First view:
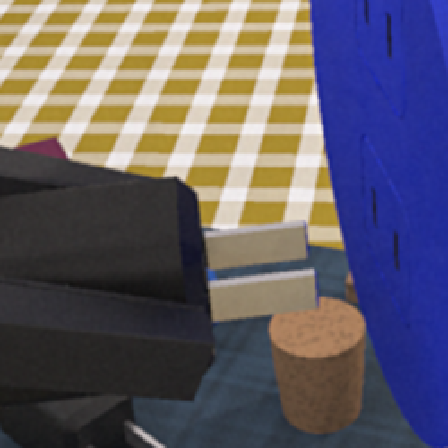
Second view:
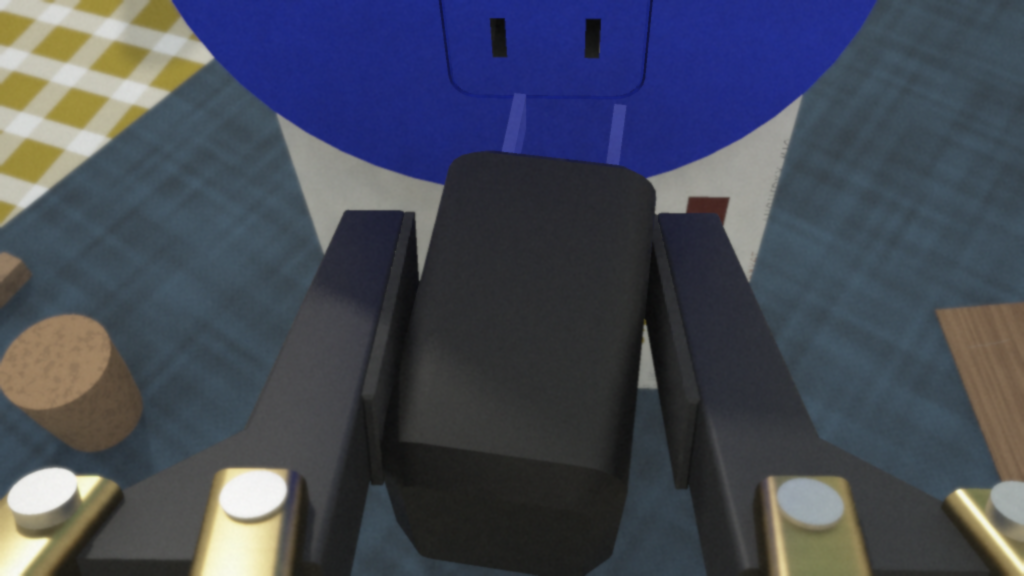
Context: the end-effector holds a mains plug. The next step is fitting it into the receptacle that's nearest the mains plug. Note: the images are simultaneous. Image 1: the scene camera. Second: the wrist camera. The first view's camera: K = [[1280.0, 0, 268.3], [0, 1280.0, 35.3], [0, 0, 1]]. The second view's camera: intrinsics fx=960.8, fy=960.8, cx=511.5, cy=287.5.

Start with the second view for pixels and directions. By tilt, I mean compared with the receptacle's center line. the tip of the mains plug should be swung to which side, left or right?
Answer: left

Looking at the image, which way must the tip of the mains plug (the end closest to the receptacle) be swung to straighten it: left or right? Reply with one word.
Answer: left

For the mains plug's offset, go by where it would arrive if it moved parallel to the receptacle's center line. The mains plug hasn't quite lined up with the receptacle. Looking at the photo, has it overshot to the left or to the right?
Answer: It has overshot to the right.

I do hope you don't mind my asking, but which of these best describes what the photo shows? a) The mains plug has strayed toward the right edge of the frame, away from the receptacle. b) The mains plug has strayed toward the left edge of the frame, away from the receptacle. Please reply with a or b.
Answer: a

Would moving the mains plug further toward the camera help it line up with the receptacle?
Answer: Yes

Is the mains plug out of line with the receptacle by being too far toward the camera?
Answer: No

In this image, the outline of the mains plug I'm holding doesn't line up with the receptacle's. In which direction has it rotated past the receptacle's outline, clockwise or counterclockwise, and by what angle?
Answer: Clockwise, 2°.

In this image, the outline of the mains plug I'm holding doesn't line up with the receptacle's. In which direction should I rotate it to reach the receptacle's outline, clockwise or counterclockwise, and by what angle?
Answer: Counterclockwise, 2°.

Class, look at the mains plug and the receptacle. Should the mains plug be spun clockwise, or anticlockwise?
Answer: anticlockwise
